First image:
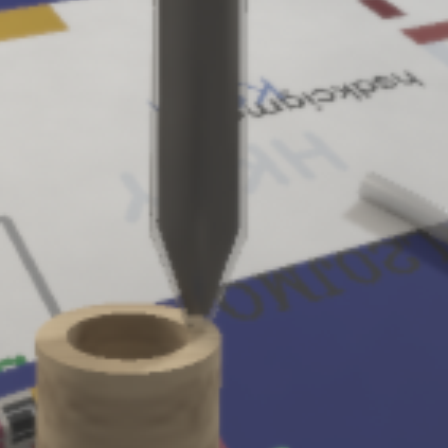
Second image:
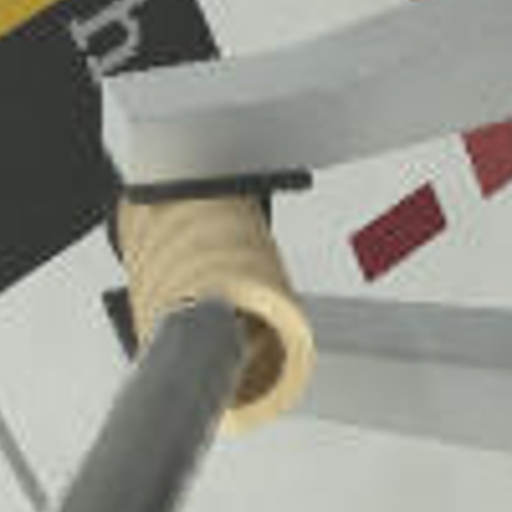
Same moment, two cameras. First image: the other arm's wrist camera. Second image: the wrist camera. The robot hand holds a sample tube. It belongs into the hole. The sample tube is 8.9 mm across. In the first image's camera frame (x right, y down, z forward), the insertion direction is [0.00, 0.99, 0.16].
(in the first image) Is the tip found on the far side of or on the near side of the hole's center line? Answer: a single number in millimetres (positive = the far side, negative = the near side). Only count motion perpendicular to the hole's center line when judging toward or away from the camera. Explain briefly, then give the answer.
The first image: tip at (197, 325), hole at (128, 335)
The second image: tip at (220, 303), hole at (228, 359)
Let g be the gap along the axis, d the offset away from the first image's camera, and s the offset to the right in the first image
s ≈ 6.1 mm
In the first image it looks 0.9 mm out along the axis: 0.93 g + 0.37 d - 0.01 s = 0.9
In the second image it looks 0.7 mm across the axis (right is positive): -0.96 d + 0.29 s = 0.7
Solving: g = 0.6 mm, d = 1.1 mm
So: 1.1
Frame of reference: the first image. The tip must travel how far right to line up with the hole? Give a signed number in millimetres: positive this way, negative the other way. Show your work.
Tip at (197, 325), hole at (128, 335)
Gap along the axis ≈ 0.5 mm
Pushed straight in, it lands at (197, 330)
Its miss has a component of 69.5 px right
Scale that way ≈ 11.3 px/mm
Offset = 69.5 / 11.3 = 6.2 mm
So: -6.2
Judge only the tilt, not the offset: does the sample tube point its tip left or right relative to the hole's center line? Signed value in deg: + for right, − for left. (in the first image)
0
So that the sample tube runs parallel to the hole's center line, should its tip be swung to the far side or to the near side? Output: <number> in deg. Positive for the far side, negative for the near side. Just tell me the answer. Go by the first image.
20
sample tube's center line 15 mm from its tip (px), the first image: (198, 158)
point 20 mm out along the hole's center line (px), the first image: (128, 110)
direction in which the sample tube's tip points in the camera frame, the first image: [-0.02, 0.98, -0.19]
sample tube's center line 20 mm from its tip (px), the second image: (167, 407)
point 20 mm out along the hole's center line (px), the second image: (262, 478)
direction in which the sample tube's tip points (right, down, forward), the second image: [0.33, -0.28, 0.90]
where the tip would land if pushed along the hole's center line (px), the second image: (219, 301)
